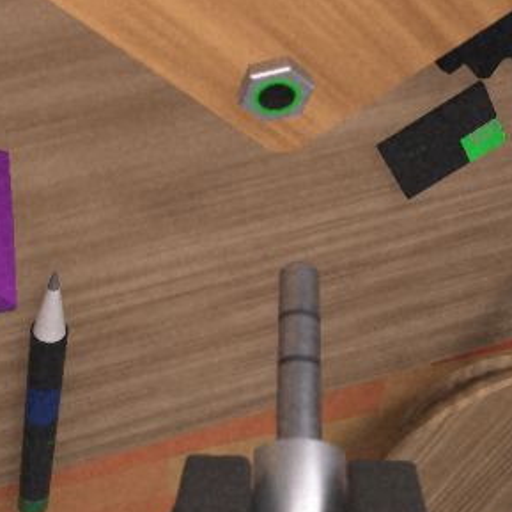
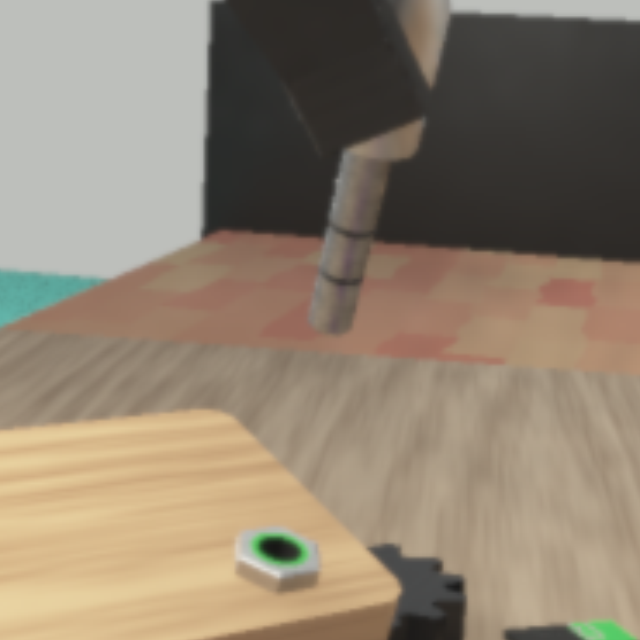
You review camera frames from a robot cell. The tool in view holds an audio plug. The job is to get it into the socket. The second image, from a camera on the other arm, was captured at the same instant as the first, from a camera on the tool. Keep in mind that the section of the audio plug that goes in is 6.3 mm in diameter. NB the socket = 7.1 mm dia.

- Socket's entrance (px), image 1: (276,97)
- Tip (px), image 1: (299,269)
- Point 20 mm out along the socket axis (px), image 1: (289,180)
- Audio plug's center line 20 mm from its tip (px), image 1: (299,386)
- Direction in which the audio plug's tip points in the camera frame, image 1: [0.06, -0.82, 0.57]
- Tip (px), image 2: (329,328)
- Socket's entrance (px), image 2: (279,549)
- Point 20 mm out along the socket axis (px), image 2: (305,437)
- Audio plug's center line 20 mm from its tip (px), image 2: (356,204)
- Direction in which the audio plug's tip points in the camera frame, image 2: [-0.18, 0.83, 0.53]
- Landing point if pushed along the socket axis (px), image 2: (277,550)
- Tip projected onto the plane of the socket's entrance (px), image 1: (273,96)
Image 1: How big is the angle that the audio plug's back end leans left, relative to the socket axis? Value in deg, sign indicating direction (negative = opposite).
+7
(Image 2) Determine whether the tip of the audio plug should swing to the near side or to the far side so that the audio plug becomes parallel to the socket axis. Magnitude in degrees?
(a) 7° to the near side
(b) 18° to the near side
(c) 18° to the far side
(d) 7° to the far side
a
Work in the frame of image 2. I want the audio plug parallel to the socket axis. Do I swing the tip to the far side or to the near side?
Near side
